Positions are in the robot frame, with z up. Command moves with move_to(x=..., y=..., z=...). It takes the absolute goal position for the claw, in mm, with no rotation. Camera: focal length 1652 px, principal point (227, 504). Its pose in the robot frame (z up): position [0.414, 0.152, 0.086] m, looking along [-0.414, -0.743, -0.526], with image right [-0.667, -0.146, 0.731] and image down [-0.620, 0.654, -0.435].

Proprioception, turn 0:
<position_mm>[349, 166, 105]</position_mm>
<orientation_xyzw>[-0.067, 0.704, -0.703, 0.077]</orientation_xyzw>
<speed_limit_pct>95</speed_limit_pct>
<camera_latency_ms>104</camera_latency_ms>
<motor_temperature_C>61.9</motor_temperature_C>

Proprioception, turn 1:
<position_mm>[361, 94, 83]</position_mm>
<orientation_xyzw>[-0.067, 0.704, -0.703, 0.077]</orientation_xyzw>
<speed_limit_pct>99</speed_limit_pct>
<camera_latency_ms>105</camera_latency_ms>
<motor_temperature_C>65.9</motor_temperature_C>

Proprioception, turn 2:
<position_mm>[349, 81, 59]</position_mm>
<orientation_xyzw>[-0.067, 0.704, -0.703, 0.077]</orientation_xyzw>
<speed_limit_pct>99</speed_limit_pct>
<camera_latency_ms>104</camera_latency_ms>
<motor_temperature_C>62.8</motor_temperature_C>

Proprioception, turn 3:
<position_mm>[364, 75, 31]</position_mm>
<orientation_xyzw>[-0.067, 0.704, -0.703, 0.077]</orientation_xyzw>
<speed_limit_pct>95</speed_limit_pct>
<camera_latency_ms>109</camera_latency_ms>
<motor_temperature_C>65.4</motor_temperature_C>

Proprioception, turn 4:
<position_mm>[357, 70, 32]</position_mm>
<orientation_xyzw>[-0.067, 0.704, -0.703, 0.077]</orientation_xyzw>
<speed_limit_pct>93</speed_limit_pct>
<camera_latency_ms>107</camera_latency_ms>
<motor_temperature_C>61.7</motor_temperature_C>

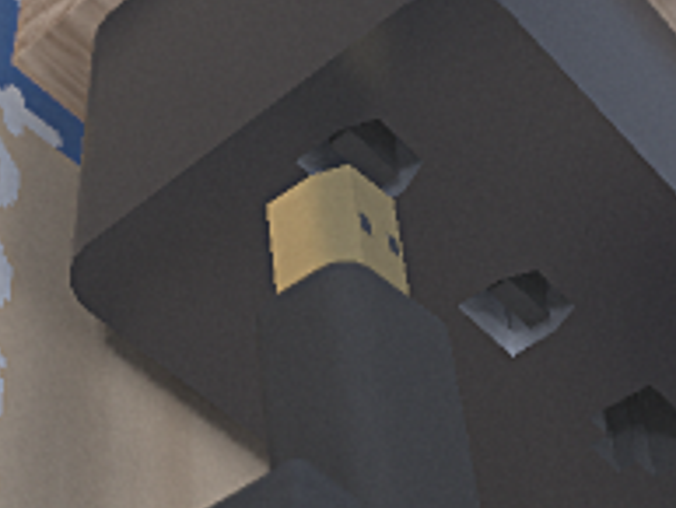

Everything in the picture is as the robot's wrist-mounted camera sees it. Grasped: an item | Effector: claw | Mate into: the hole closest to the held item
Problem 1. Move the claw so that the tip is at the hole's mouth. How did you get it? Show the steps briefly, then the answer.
Now at [357, 70, 32]
Move by [-2, -8, 1]
x: 357 - 2 = 355
y: 70 - 8 = 62
z: 32 + 1 = 33
Answer: move_to(x=355, y=62, z=33)
